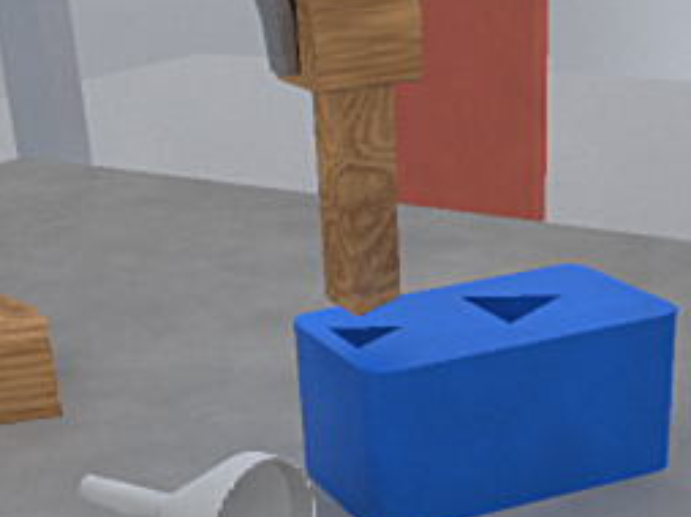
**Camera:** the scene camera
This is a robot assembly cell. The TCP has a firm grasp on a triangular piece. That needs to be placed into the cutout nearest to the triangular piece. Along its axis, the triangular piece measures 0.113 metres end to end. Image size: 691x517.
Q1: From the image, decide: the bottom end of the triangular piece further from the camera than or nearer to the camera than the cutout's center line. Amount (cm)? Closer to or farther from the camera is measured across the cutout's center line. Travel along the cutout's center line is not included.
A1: Can't tell exactly from this view: probably between 0.5 cm nearer and 0.8 cm further. A closer look or another angle would help.
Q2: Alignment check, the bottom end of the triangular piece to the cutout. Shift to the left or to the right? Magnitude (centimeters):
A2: 0.0 cm
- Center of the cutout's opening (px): [362, 334]
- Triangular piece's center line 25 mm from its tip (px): [357, 238]
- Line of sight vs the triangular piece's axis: 73°
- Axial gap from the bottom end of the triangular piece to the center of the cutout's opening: 1.1 cm
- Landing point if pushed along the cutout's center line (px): [362, 334]
